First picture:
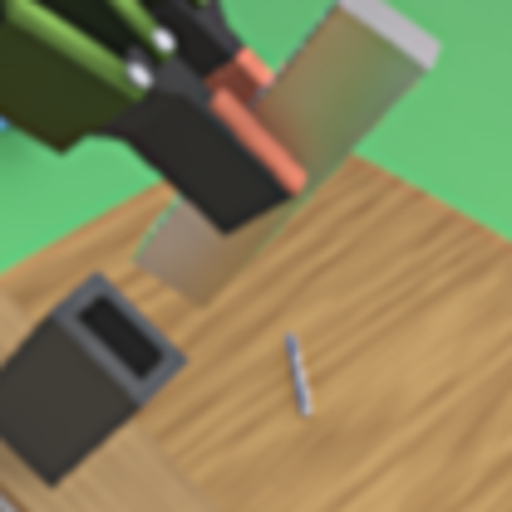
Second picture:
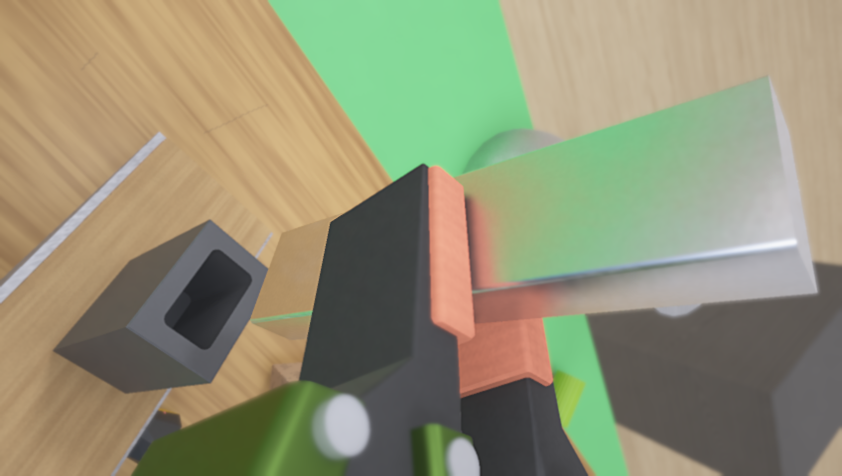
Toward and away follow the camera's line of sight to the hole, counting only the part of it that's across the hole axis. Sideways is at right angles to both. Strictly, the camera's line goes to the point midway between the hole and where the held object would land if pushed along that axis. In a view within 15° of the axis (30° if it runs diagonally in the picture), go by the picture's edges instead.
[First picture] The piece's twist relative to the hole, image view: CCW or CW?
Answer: CCW
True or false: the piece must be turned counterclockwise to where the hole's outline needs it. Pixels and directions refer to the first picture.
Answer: False
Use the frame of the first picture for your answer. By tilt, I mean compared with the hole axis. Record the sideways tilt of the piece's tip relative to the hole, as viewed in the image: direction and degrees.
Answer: Right, 3°
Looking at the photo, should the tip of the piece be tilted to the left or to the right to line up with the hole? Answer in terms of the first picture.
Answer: To the left.
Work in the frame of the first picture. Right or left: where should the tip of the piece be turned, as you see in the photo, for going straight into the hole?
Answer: left
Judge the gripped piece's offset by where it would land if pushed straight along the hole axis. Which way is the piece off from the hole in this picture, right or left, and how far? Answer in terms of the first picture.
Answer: Left, 2 mm
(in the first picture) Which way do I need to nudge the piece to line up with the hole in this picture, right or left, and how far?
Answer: Right, 2 mm
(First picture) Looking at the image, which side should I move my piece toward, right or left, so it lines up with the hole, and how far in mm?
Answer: Right, 2 mm
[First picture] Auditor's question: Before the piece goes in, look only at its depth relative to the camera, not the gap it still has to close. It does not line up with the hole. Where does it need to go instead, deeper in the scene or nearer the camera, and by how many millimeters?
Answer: Deeper in the scene, 2 mm
